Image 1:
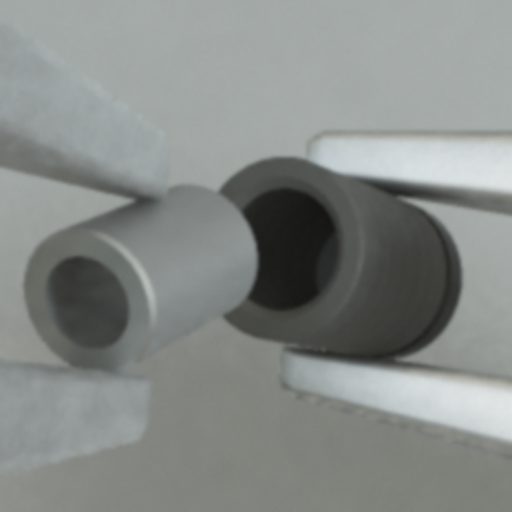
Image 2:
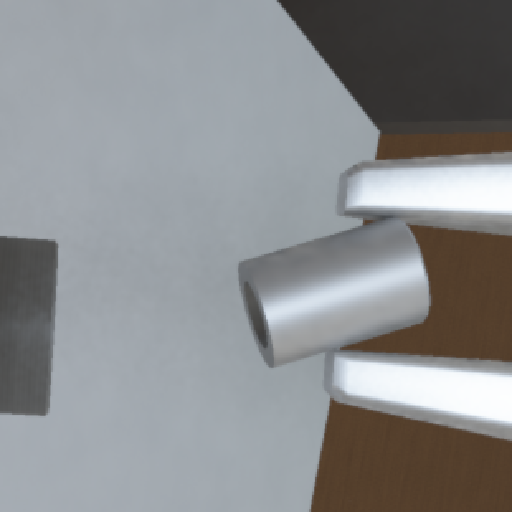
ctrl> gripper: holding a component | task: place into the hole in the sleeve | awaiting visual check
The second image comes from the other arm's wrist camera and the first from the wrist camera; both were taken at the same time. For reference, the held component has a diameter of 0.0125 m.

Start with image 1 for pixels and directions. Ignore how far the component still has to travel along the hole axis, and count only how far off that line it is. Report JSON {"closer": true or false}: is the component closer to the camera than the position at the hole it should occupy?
{"closer": true}

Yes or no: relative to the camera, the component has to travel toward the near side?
No

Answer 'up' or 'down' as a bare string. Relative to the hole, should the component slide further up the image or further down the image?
up

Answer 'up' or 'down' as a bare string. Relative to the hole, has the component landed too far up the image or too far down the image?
down

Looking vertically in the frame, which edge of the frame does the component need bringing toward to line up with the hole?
The top edge

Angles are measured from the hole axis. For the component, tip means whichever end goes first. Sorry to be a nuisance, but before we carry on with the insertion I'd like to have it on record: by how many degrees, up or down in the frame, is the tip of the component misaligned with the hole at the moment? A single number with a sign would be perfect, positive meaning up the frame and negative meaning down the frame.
+20°

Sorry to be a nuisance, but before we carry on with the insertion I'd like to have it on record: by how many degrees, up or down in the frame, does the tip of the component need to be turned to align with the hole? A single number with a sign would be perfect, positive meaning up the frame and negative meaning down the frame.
-20°

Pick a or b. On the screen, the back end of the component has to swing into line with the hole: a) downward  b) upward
b
